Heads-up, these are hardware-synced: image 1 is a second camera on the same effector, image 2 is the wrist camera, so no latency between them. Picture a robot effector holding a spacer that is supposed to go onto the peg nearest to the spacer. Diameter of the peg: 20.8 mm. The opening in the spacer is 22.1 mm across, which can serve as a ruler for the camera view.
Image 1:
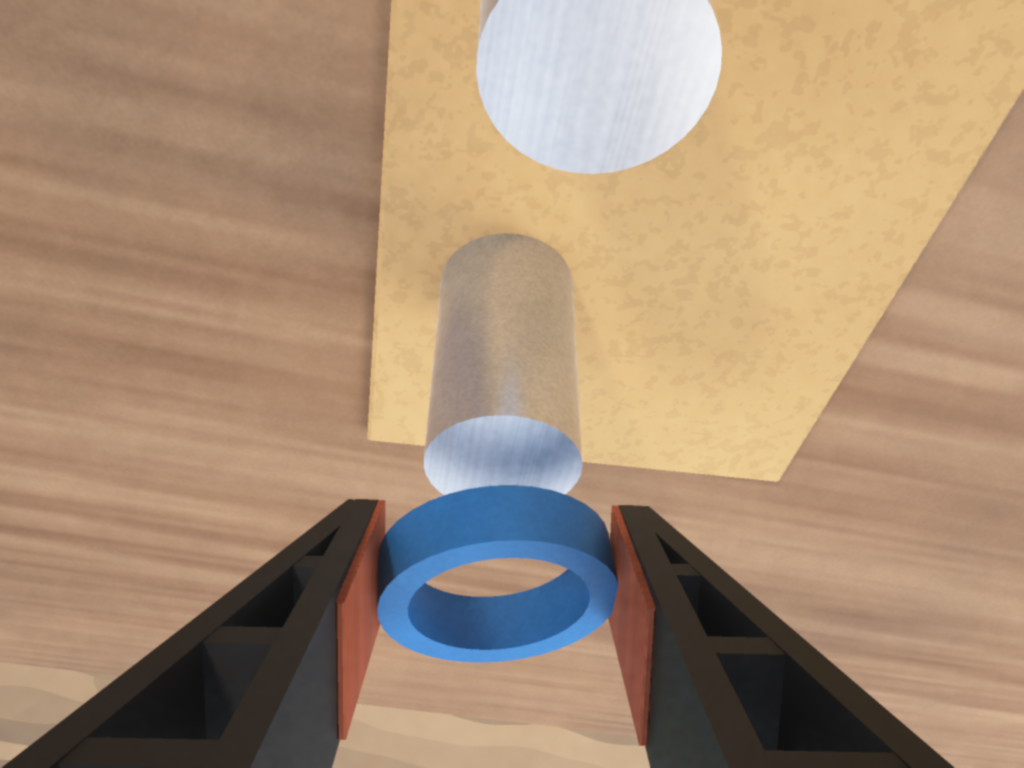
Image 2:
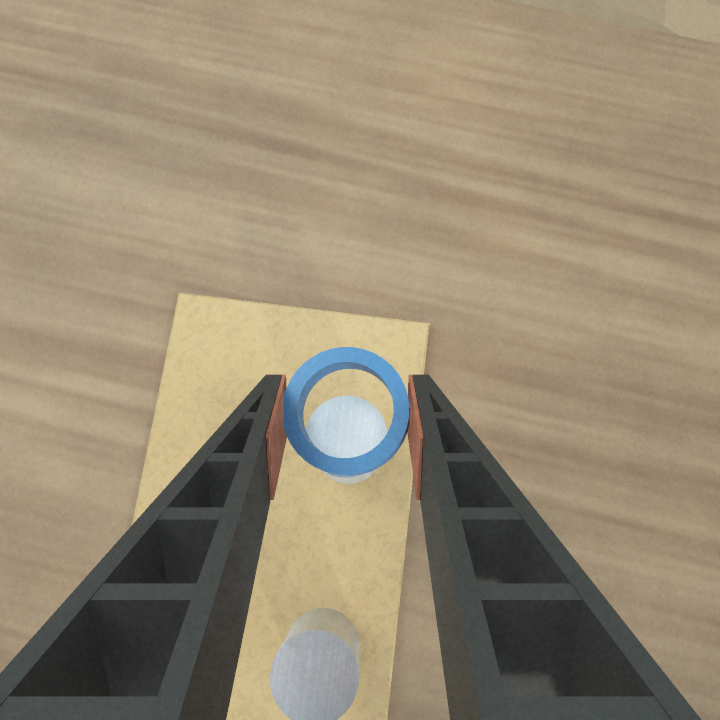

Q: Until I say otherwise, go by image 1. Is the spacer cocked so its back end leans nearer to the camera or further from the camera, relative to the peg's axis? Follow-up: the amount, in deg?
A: 0°
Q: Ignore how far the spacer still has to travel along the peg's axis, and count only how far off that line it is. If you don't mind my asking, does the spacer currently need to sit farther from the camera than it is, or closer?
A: closer
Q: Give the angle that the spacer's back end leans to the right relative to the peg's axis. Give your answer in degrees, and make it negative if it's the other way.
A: 6
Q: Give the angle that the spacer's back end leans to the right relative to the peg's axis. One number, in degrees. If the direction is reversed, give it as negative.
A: 6
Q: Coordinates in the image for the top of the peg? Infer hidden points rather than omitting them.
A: (503, 466)
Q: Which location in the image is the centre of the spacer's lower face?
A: (494, 552)
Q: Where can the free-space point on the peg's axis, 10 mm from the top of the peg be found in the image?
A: (501, 531)
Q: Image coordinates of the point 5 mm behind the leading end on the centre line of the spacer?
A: (497, 587)
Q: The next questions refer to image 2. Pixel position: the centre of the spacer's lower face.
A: (348, 413)
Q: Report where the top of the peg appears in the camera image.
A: (346, 436)
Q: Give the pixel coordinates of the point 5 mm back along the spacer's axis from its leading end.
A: (346, 410)
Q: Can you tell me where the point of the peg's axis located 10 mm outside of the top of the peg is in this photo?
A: (345, 431)
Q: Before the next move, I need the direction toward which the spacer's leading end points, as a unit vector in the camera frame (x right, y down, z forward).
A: [0.10, 0.22, 0.97]
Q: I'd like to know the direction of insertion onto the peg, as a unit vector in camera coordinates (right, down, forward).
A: [0.00, 0.23, 0.97]
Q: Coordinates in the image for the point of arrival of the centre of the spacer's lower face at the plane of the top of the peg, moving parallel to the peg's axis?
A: (349, 420)
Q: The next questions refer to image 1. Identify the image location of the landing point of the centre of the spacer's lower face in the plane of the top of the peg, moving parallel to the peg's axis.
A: (496, 485)
